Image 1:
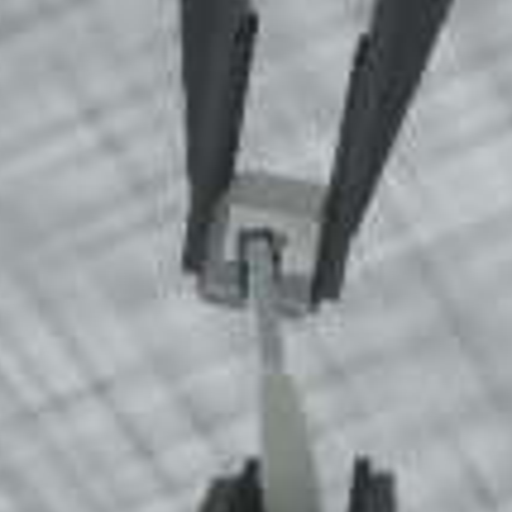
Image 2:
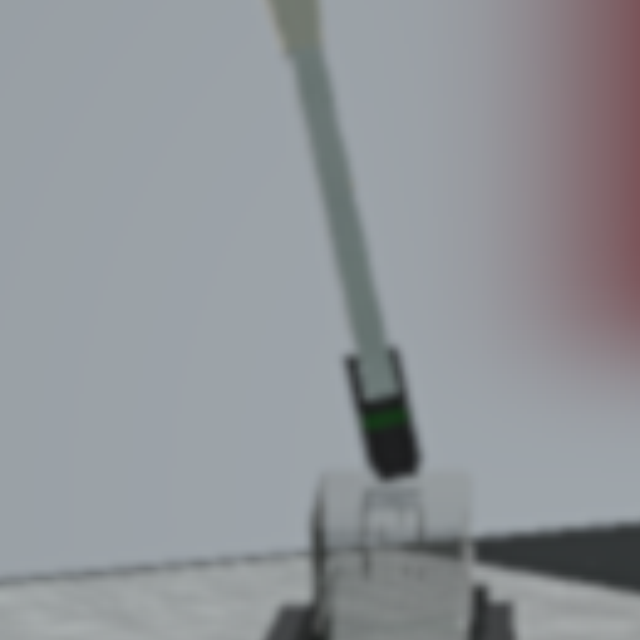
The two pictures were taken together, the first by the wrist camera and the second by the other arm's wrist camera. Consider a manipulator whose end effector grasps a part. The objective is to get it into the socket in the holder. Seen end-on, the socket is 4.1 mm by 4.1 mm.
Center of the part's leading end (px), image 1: [254, 239]
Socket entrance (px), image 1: [259, 262]
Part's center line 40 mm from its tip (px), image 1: [281, 454]
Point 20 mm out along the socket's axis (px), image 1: [240, 304]
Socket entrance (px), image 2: [391, 498]
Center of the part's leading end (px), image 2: [398, 478]
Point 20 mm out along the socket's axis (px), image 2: [379, 231]
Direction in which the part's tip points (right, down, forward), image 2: [0.19, 0.97, 0.15]
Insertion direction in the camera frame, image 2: [-0.02, 0.92, 0.39]
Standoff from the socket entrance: 2.7 mm
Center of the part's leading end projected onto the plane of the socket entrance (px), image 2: [399, 513]
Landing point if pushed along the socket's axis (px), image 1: [256, 234]
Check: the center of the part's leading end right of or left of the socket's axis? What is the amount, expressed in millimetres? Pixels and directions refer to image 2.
Right, 0.5 mm
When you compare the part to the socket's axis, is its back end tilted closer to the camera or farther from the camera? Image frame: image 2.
Farther
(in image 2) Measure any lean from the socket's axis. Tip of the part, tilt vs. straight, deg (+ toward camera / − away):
16.1°
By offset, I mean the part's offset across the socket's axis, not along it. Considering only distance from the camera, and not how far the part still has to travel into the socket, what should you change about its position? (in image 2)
Move it farther from the camera
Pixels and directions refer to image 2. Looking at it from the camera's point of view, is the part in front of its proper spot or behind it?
front
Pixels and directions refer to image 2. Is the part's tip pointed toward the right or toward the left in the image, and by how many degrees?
Toward the right, 9.8°
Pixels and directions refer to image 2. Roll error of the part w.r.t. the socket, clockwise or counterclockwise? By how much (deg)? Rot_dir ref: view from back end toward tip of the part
Can't tell exactly from this view: somewhere between 7.0° counterclockwise and 40.0° counterclockwise. I'd look again from closer, or from another side.
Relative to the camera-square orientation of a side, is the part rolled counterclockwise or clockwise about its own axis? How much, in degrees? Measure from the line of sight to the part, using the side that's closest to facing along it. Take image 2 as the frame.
Hard to tell from this view: somewhere between 31.0° clockwise and 12.0° counterclockwise. A closer look or another angle would help.
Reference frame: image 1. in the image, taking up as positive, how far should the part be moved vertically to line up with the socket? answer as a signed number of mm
-2.9 mm
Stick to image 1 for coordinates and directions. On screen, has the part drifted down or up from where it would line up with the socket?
Up
